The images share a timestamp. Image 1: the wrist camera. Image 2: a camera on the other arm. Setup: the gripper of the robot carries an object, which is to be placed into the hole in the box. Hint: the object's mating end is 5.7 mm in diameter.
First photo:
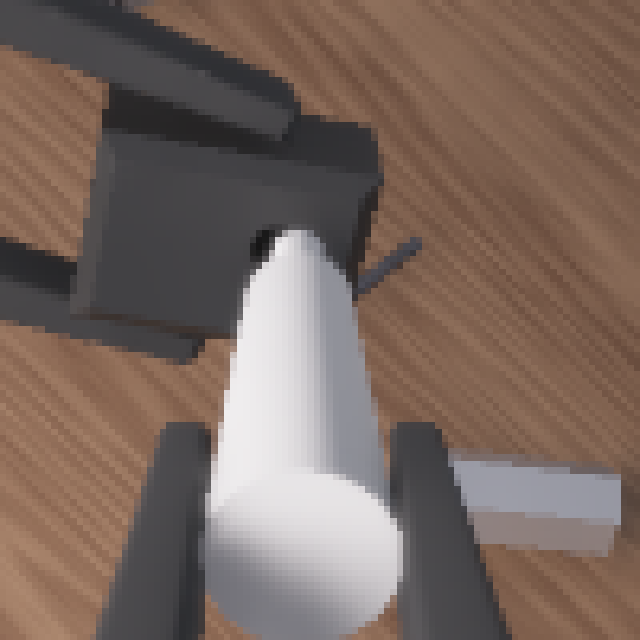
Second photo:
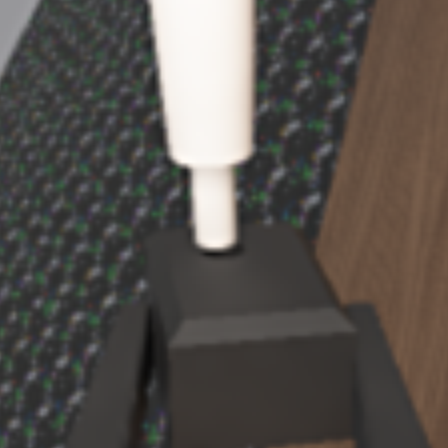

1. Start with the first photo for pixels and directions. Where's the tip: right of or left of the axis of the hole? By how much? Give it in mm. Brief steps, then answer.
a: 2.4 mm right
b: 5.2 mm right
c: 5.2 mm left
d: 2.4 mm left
Tip at (298, 253), hole at (276, 251)
Gap along the axis ≈ 0.5 mm
Pushed straight in, it lands at (298, 251)
Its miss has a component of 21.5 px right
Scale that way ≈ 8.92 px/mm
Offset = 21.5 / 8.92 = 2.4 mm
Answer: a

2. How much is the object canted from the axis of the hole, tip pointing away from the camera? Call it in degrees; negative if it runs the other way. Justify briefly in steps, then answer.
If it were straight, the object would be seen about 25° from end-on
It's seen about 22° from end-on
Its rear end leans 25 - 22 = 3° towards the camera, so its tip points away from the camera
Answer: 3
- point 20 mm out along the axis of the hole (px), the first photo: (281, 334)
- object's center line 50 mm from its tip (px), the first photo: (300, 466)
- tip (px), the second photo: (216, 239)
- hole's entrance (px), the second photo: (222, 249)
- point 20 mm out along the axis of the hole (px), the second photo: (221, 109)
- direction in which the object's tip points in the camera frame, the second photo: [0.04, 0.85, 0.53]
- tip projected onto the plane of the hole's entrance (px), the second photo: (216, 242)

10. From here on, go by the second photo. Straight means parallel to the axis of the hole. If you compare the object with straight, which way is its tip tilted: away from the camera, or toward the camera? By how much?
Away from the camera, 3 degrees

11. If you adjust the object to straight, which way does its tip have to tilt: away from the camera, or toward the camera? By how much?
Toward the camera, 3 degrees
